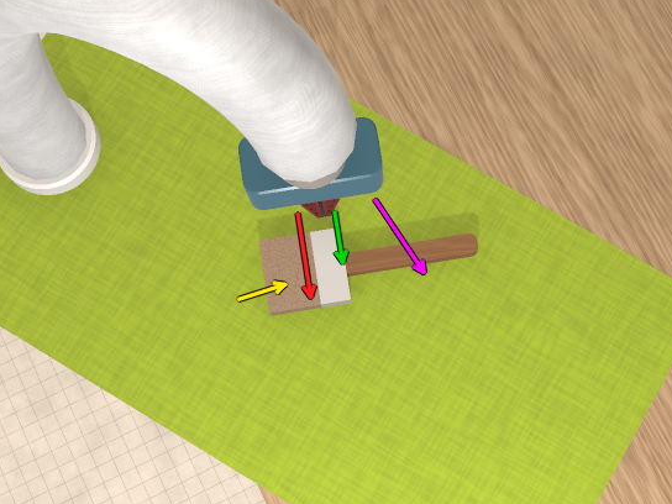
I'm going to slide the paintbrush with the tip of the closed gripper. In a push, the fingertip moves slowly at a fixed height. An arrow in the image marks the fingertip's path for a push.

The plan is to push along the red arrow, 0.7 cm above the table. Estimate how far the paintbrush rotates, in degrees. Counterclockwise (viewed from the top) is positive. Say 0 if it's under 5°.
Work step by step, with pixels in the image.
The push goes from (297, 214) to (310, 296).
In the image, it goes mostly down.
The center of mass is at (342, 265).
The push's line passes left of the center of mass.
Pushing down, left of the center of mass, turns it counterclockwise.
Answer: 28
